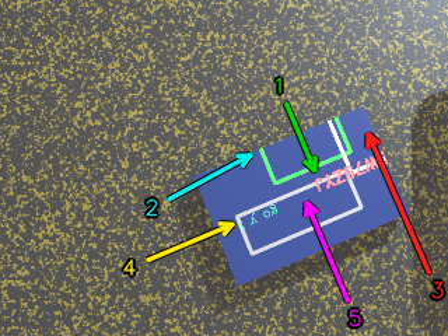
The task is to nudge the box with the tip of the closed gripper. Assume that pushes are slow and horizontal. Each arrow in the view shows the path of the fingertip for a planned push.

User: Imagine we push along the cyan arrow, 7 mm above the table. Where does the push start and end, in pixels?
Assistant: From [169, 199] to [249, 155]

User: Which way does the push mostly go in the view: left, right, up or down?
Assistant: right

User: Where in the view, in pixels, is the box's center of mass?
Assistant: [301, 195]

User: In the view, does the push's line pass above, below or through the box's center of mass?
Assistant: Above it

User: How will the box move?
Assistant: It slides, and turns clockwise by about 30° (seen from above).
